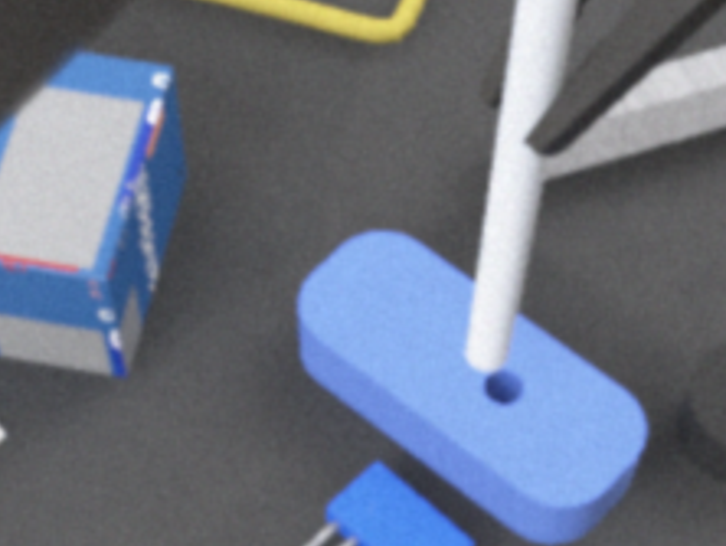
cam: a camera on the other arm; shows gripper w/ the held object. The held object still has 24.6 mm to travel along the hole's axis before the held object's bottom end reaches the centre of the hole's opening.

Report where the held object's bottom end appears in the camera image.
[487, 352]
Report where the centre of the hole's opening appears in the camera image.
[503, 387]
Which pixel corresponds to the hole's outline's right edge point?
[523, 390]
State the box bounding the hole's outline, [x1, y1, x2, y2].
[483, 370, 523, 404]
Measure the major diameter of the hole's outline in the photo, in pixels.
41 px
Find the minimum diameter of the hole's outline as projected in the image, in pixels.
34 px
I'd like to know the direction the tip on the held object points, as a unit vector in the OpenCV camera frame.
[0.00, 0.41, 0.91]
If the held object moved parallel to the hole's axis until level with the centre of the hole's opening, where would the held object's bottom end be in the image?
[475, 422]
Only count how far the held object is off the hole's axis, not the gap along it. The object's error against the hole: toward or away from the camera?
Toward
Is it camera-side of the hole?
Yes.
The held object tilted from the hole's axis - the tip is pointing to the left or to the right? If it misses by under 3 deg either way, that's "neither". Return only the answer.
neither
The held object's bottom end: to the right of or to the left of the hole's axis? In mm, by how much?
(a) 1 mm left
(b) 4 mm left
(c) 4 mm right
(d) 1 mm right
b
